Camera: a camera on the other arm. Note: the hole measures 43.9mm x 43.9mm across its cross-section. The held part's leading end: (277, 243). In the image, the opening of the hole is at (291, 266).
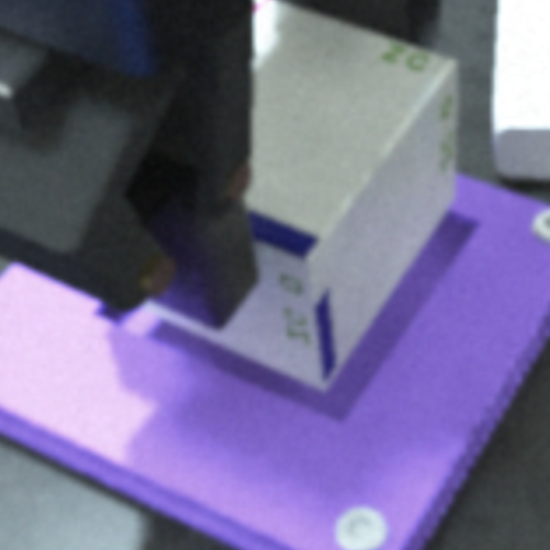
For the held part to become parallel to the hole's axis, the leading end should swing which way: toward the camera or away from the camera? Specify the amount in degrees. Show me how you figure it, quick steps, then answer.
Leading end at (277, 243)
20 mm back along its center line: (263, 150)
If it were straight, that would be at (263, 144)
The difference has a component of 6.5 px toward the camera
At about 4.81 px/mm, that's 6.5 / 4.81 = 1.4 mm
Its upper end leans asin(1.4 / 20) = 4° that way, so its leading end points away from the camera
So: toward, 4°
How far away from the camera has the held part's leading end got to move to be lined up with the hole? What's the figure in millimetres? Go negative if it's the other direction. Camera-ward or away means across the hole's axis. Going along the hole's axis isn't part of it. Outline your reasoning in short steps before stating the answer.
Leading end at (277, 243), hole at (291, 266)
Gap along the axis ≈ 7.5 mm
Pushed straight in, it lands at (282, 276)
Its miss has a component of 8.8 px toward the camera
Scale that way ≈ 4.76 px/mm
Offset = 8.8 / 4.76 = 1.8 mm
So: 1.8
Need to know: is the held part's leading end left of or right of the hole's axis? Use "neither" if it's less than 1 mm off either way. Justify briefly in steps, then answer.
Leading end at (277, 243), hole at (291, 266)
Gap along the axis ≈ 7.5 mm
Pushed straight in, it lands at (282, 276)
Its miss has a component of 10.1 px left
Scale that way ≈ 6.51 px/mm
Offset = 10.1 / 6.51 = 1.6 mm
So: left
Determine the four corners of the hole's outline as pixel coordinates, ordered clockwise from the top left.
(249, 139), (481, 221), (342, 423), (91, 314)
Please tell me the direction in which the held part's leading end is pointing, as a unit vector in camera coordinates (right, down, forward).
[0.04, 0.66, 0.75]
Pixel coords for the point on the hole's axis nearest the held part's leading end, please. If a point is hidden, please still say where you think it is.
(286, 233)
